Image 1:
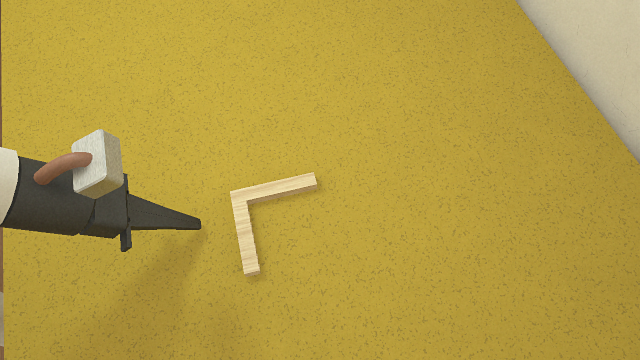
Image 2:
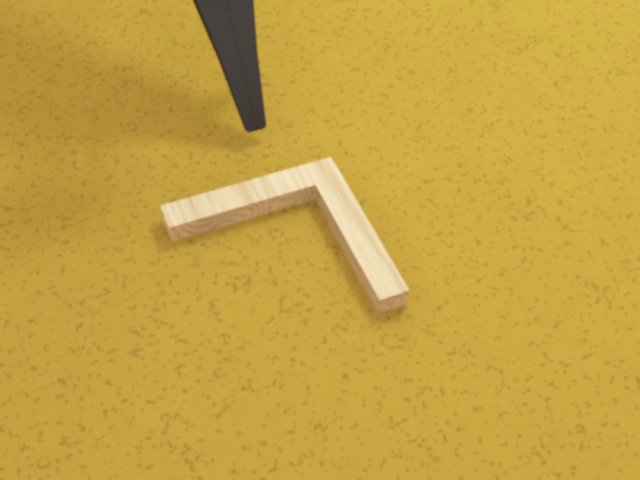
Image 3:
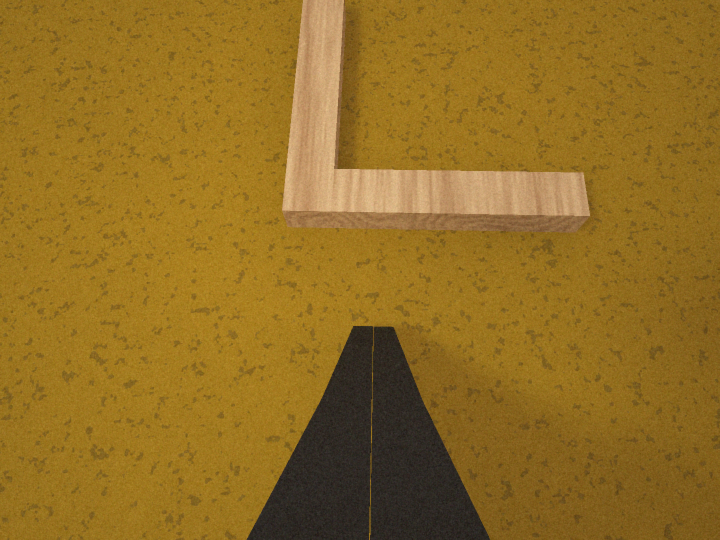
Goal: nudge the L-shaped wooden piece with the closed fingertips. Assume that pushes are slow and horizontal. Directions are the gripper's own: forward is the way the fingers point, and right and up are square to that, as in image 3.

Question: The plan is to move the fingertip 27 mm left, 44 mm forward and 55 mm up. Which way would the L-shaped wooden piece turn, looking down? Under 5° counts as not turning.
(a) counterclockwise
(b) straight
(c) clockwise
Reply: c
